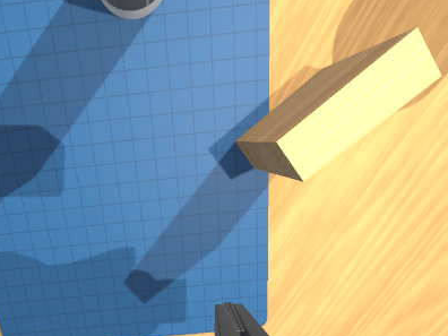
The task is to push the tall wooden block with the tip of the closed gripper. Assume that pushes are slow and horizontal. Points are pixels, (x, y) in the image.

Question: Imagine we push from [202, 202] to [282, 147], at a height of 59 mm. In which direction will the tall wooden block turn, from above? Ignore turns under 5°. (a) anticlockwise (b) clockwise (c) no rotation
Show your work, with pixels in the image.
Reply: In the image, it goes mostly right.
The center of mass is at [314, 116]. Projected to the push's height, it's at [327, 114].
The push's line passes through the center of mass.
Pushing right, through the center of mass, slides it with almost no turn.
Answer: c
